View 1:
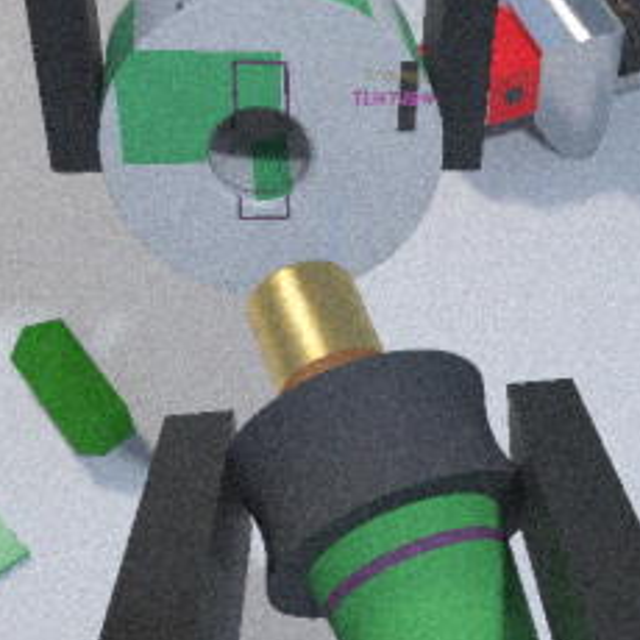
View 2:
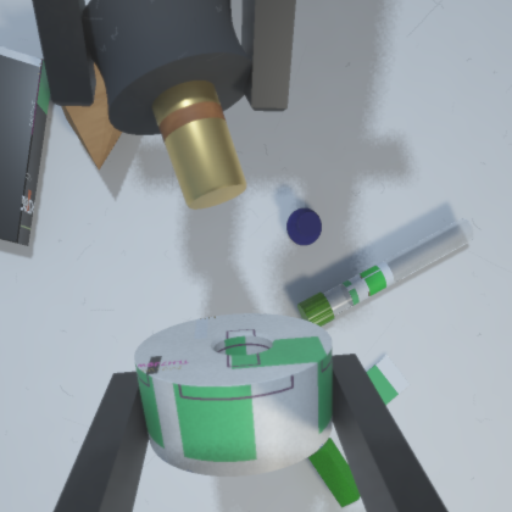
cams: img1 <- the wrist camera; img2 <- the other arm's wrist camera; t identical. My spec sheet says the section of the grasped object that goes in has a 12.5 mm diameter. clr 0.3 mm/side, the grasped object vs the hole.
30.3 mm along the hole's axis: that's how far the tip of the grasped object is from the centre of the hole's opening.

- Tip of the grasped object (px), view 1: [298, 295]
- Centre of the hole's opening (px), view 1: [260, 158]
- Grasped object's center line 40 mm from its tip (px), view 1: [431, 611]
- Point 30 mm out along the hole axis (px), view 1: [275, 293]
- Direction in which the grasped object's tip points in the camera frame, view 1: [-0.39, -0.84, 0.38]
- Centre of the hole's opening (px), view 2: [243, 343]
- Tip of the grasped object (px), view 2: [217, 197]
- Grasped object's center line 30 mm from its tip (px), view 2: [161, 35]
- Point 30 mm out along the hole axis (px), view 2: [230, 198]
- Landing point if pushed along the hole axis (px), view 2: [231, 343]
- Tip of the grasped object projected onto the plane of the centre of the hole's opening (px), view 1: [280, 158]
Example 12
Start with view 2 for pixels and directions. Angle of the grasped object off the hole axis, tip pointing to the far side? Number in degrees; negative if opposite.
-18.8
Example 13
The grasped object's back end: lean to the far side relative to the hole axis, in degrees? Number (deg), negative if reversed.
18.8
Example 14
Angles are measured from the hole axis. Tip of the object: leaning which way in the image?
Right
